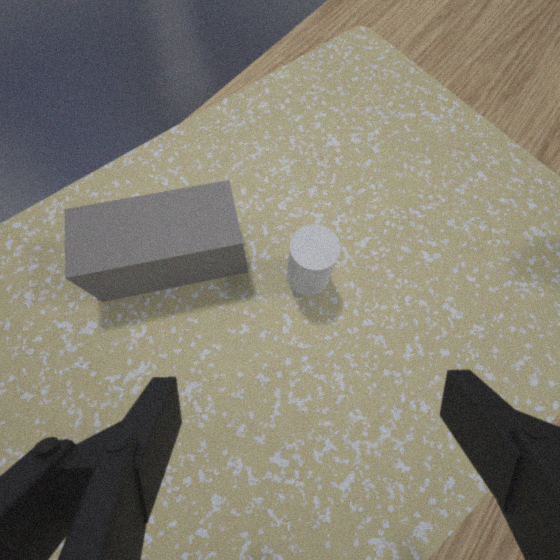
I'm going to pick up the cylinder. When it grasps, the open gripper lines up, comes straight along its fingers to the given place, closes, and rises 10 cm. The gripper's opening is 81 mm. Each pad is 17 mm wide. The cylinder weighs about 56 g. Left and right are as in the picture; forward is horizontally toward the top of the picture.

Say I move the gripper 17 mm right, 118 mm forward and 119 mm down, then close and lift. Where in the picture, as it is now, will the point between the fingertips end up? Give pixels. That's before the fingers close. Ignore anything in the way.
(313, 237)

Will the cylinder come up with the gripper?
Yes.

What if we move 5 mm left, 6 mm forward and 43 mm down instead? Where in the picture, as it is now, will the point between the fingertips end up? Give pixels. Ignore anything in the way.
(291, 385)

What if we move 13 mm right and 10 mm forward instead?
(351, 365)
